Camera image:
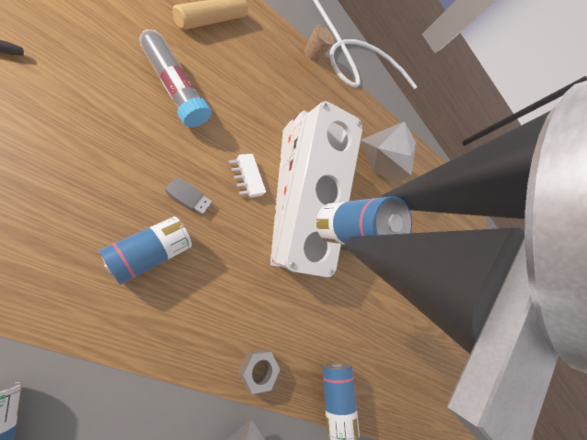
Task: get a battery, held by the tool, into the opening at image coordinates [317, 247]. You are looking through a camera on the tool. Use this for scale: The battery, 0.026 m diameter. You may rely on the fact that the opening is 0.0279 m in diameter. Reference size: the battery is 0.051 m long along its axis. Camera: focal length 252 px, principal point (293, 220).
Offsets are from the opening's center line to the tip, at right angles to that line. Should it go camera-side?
No.

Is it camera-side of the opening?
Yes.

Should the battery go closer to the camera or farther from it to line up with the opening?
Farther

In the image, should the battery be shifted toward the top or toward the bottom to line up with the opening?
Toward the bottom

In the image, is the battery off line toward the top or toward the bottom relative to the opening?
Toward the top

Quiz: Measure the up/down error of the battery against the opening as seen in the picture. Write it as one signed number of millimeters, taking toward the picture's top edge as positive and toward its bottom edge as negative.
+19.2 mm
